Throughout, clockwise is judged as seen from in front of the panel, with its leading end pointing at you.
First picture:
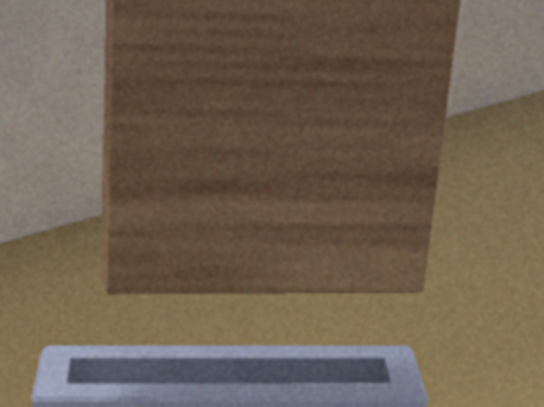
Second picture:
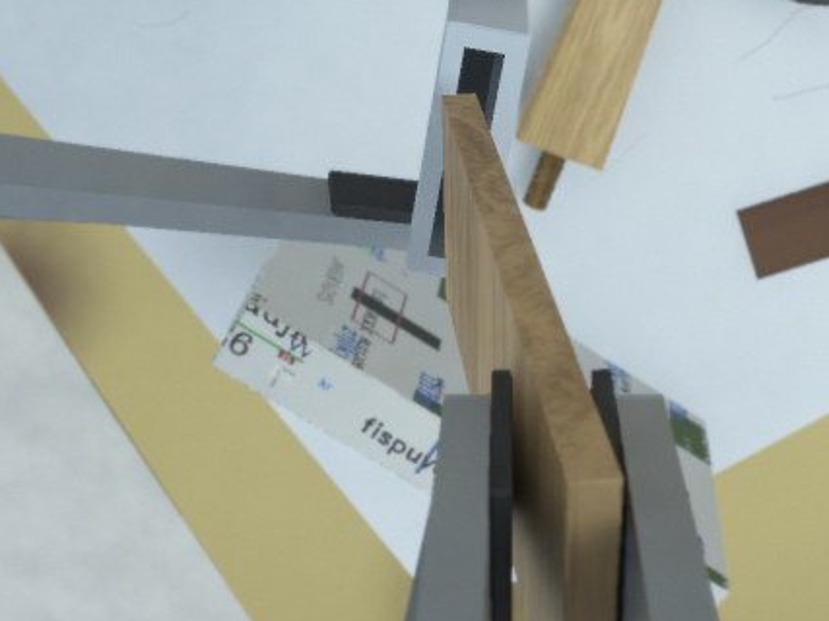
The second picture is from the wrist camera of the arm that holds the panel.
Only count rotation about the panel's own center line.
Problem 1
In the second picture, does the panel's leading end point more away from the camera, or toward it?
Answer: Away
